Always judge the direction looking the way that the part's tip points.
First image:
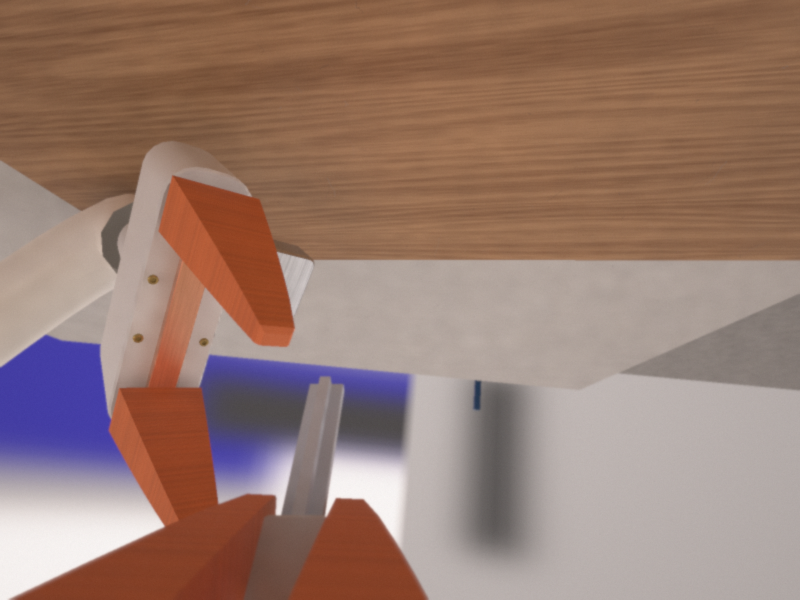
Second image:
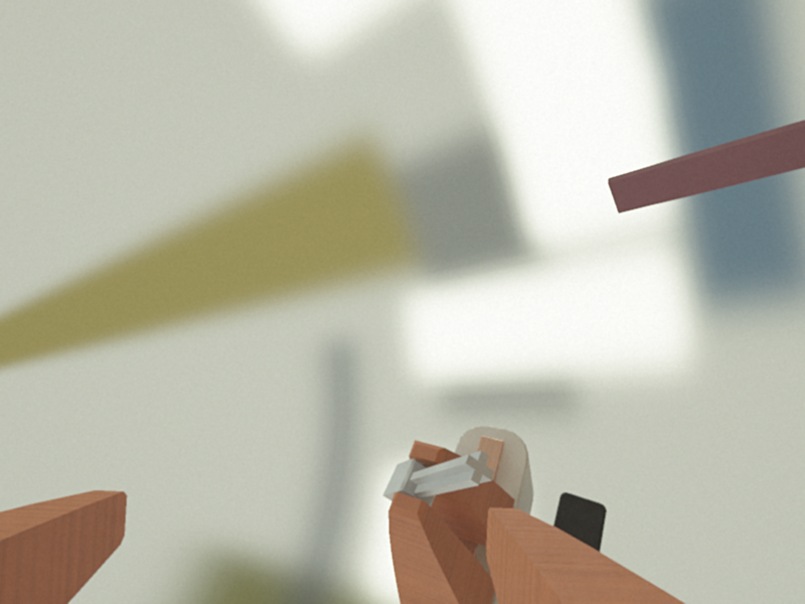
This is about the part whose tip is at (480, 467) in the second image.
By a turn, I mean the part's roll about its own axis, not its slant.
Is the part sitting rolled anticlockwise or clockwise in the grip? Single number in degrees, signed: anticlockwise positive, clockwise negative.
4
